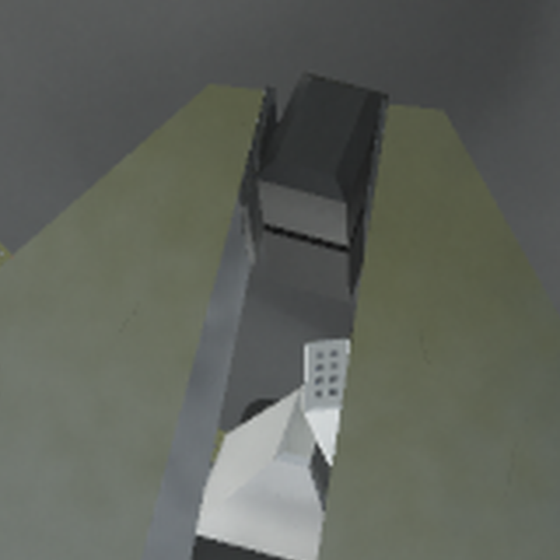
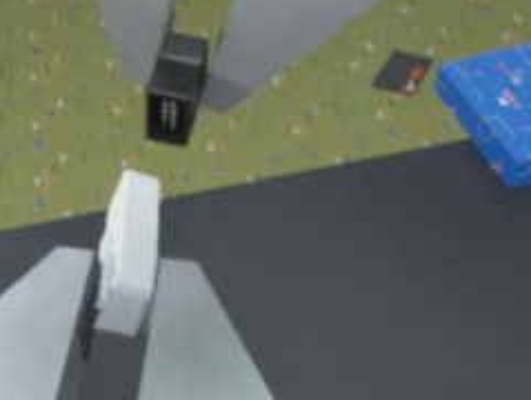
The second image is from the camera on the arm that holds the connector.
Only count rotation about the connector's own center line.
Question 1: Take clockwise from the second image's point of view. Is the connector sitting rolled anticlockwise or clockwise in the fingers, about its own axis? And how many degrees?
19° clockwise
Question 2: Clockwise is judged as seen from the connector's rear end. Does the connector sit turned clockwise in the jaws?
Yes
